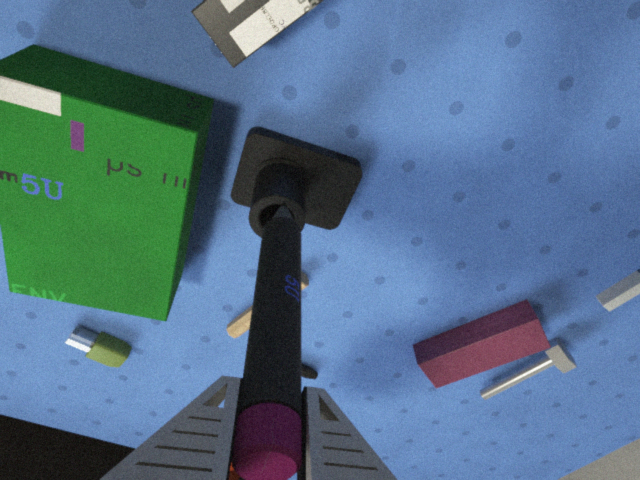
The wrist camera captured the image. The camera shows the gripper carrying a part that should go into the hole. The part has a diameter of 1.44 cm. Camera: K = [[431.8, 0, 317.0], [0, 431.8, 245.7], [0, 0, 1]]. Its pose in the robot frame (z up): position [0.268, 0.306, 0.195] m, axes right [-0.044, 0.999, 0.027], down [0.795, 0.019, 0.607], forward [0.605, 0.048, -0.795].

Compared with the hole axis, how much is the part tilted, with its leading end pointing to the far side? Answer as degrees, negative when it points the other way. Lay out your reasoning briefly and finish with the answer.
If it were straight, the part would be seen about 32° from end-on
It's seen about 29° from end-on
Its rear end leans 32 - 29 = 3° to the near side, so its leading end points to the far side
Answer: 3
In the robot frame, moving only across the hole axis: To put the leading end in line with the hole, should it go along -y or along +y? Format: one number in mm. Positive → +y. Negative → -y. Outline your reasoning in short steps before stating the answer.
Move right ≈ -2.3 mm, along [0.07, 1.00, 0.00]
Move to the far side ≈ 9.3 mm, along [1.00, -0.07, 0.00]
y: -2.3 × 1.0 + 9.3 × -0.07 = -3.0 mm
Answer: -3.0
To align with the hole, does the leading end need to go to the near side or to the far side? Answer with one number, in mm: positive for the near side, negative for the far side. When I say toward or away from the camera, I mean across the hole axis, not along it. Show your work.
Leading end at [283, 204], hole at [277, 220]
Gap along the axis ≈ 1.4 mm
Pushed straight in, it lands at [283, 202]
Its miss has a component of 18.5 px to the near side
Scale that way ≈ 1.99 px/mm
Offset = 18.5 / 1.99 = 9.3 mm
Answer: -9.3
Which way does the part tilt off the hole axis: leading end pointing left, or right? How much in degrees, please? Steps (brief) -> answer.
Leading end at [283, 204]
50 mm back along its center line: [278, 280]
If it were straight, that would be at [278, 285]
The difference has a component of 0.1 px left
At about 3.12 px/mm, that's 0.1 / 3.12 = 0.0 mm
Its rear end leans asin(0.0 / 50) = 0° that way
Answer: 0 deg
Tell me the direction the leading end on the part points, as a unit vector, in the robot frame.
[0.05, 0.00, -1.00]
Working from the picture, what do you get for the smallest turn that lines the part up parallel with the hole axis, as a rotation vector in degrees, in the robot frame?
[0, 3, 0]
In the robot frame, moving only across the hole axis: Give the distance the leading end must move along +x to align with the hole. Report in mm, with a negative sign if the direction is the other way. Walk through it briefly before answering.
Move right ≈ -2.3 mm, along [0.07, 1.00, 0.00]
Move to the far side ≈ 9.3 mm, along [1.00, -0.07, 0.00]
x: -2.3 × 0.07 + 9.3 × 1.0 = 9.1 mm
Answer: 9.1
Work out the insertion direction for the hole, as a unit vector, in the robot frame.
[0.00, 0.00, -1.00]
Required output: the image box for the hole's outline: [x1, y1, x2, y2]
[259, 205, 294, 234]
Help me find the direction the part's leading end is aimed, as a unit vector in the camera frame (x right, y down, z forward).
[-0.03, -0.57, 0.82]
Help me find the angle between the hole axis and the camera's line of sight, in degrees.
34
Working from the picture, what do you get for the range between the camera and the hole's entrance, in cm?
18.7 cm
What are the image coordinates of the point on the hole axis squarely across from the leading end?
[276, 222]
